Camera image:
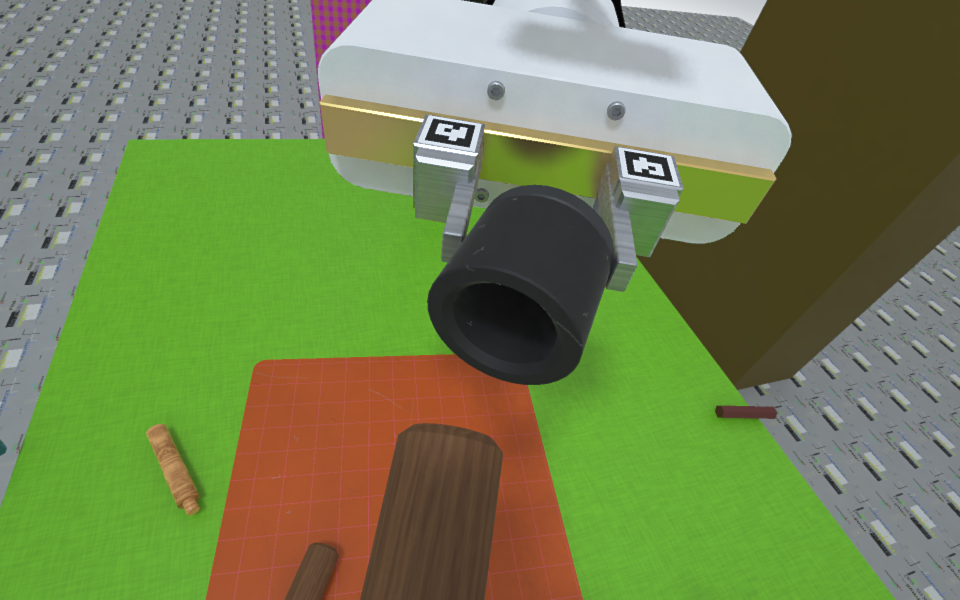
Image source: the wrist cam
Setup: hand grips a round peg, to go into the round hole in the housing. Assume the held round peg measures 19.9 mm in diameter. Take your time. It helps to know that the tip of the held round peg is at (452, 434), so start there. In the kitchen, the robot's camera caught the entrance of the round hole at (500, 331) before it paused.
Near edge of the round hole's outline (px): (517, 297)
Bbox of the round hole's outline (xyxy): [449, 289, 554, 369]
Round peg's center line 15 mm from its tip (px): (436, 521)
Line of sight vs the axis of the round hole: 52°
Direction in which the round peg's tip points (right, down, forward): [0.15, -0.88, 0.45]
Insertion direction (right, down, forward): [0.39, -0.66, 0.65]

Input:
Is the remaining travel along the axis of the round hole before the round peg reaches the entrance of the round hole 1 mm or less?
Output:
No
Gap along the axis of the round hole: 22 mm
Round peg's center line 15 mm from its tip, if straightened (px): (414, 509)
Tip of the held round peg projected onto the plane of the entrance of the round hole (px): (495, 349)

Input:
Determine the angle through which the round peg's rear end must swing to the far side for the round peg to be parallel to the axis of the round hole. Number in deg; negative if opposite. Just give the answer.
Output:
-14

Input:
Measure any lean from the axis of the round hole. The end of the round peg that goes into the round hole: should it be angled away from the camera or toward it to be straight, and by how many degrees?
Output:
Away from the camera, 14°

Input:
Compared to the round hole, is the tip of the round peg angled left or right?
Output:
Left.

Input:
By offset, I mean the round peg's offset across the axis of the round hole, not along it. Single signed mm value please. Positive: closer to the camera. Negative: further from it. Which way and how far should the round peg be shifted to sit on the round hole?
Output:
6
